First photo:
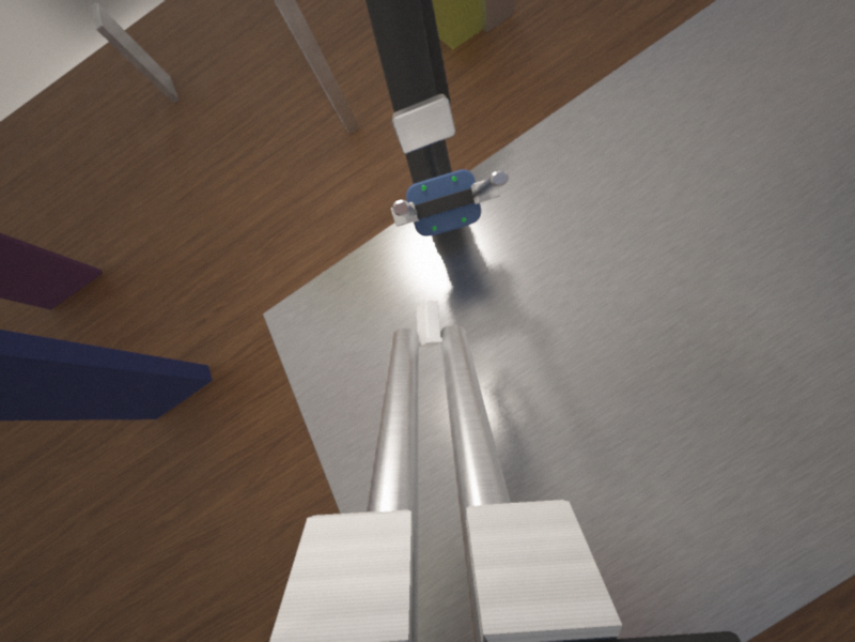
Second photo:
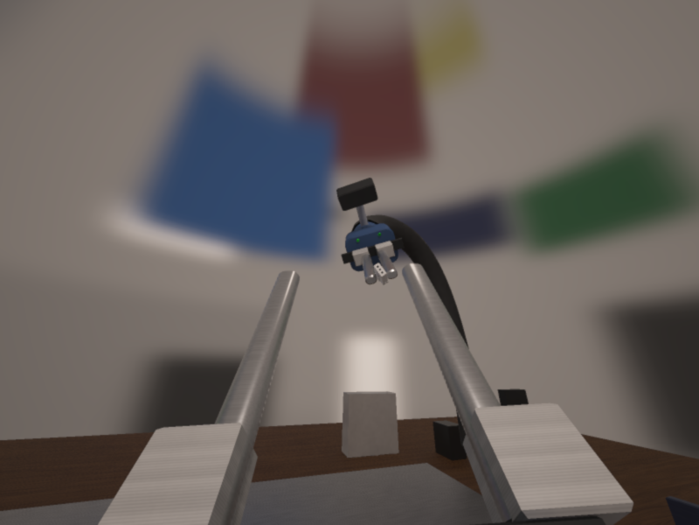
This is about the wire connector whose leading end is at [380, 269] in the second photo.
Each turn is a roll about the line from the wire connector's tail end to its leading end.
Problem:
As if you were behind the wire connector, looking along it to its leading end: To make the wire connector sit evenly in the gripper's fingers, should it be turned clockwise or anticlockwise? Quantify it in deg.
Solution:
anticlockwise, 19 degrees
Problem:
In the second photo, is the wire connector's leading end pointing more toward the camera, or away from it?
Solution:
toward
